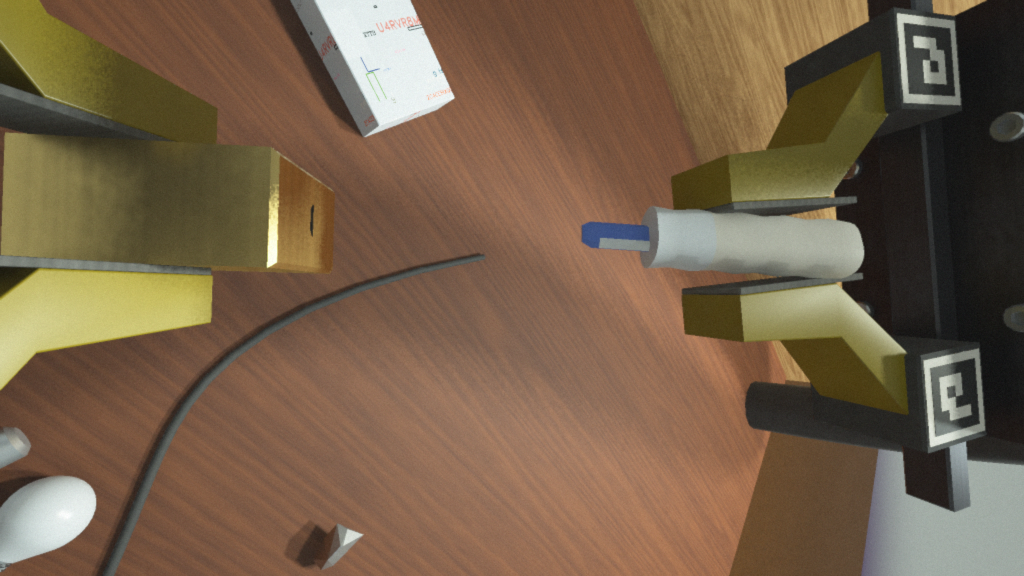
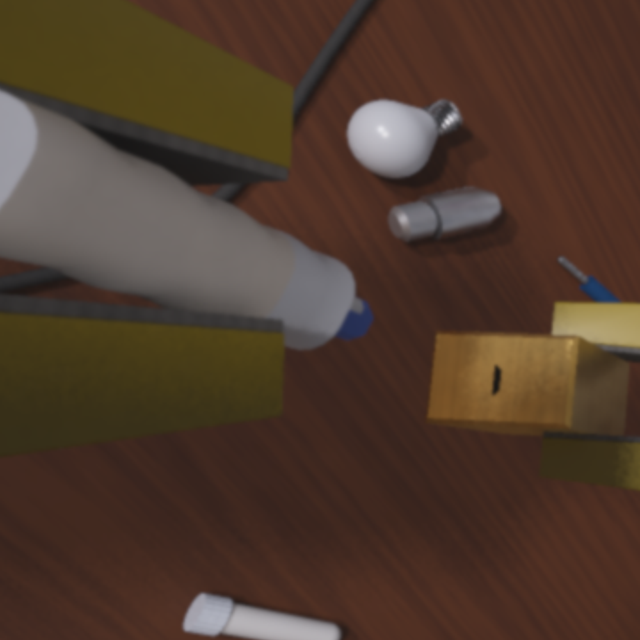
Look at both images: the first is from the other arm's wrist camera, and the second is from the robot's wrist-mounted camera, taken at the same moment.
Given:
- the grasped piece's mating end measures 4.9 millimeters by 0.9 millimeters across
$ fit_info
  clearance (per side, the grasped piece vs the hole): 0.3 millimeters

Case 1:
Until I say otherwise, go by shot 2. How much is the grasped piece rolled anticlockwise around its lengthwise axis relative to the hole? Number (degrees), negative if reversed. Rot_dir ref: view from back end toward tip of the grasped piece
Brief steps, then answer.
Across its tip, its midline runs from (361, 337) to (373, 314)
Matched to the hole, that would run from (365, 338) to (369, 313)
So it's rolled about 20° clockwise
Final answer: -20
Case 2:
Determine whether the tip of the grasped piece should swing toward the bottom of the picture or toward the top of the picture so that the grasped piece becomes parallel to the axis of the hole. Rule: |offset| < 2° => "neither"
Up
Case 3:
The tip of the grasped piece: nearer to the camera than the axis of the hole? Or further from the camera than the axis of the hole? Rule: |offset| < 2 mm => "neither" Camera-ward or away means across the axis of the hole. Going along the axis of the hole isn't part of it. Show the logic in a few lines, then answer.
Shot 2: tip at (367, 325), hole at (496, 380)
Shot 1: tip at (581, 232), hole at (311, 220)
Let g be the gap along the axis, d the offset away from shot 2's camera, and s the offset downward in shot 2
s ≈ -1.9 mm
In shot 2 it looks 15.3 mm out along the axis: 0.43 g + 0.9 d + 0.01 s = 15.3
In shot 1 it looks 40.5 mm out along the axis: 0.94 g + 0.31 d + 0.13 s = 40.5
Solving: g = 44.8 mm, d = -4.4 mm
Final answer: Nearer
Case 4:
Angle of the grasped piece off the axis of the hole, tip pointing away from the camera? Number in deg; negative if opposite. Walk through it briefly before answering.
Tip at (367, 325)
30 mm back along its center line: (157, 238)
If it were straight, that would be at (138, 250)
The difference has a component of 12.4 px nearer to the camera
At about 11.74 px/mm, that's 12.4 / 11.74 = 1.1 mm
Its back end leans asin(1.1 / 30) = 2° that way, so its tip points further from the camera
Final answer: 2
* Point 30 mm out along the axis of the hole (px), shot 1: (492, 227)
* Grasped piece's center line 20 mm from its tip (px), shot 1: (700, 241)
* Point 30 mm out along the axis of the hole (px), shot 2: (400, 352)
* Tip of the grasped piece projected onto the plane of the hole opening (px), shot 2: (522, 376)
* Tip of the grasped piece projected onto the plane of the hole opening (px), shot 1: (301, 221)
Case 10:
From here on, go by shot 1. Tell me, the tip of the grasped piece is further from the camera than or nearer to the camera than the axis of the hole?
Nearer
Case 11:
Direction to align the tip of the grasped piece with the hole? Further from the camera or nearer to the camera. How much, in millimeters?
4.4 mm further
